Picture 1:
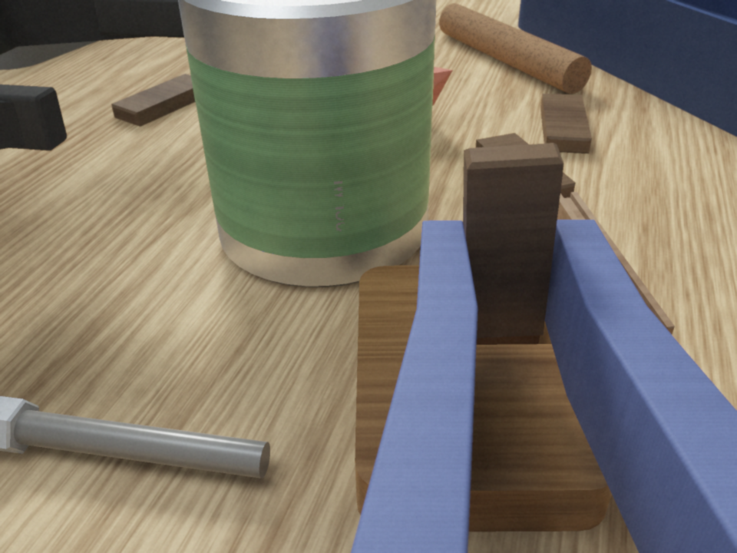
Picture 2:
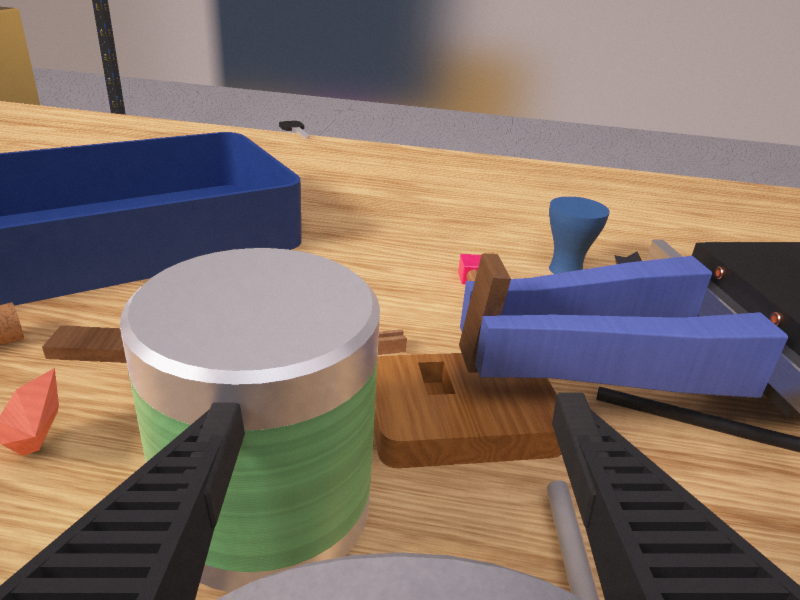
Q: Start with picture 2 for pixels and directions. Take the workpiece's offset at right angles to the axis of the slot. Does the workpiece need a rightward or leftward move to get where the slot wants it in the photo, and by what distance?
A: Leftward, 12 mm
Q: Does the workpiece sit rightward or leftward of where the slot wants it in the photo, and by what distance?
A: Rightward, 12 mm
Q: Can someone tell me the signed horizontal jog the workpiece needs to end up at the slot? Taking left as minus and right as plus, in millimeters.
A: -12 mm
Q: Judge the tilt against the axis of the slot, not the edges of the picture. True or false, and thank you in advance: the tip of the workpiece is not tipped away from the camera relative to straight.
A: False
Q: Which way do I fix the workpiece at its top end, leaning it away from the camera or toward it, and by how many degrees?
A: Away from the camera, 2°
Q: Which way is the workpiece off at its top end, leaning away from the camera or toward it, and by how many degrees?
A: Toward the camera, 2°
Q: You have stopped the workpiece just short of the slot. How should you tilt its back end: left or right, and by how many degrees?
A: Left, 5°
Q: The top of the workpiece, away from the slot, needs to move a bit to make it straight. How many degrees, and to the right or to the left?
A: 5° to the left
